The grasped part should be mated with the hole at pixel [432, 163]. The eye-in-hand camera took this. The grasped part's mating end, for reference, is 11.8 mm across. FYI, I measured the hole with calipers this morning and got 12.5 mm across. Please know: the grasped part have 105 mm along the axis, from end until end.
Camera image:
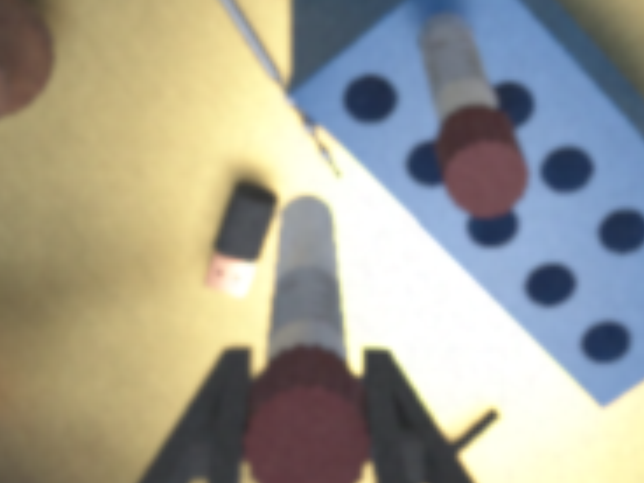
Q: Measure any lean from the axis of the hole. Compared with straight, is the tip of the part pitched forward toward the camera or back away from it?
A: The tip is pitched back away from the camera.
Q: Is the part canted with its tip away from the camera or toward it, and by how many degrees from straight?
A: Tip away from the camera, 18.2°
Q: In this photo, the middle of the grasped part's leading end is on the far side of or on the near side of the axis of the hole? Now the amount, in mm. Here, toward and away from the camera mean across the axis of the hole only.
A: 6 mm to the near side
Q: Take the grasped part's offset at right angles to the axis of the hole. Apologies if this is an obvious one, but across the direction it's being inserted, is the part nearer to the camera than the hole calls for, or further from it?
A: nearer
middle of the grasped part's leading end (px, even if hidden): [307, 220]
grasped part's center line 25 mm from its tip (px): [307, 255]
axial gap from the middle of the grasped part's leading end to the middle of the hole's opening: 26 mm
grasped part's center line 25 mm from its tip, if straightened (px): [308, 295]
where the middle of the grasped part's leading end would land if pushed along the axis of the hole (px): [305, 155]
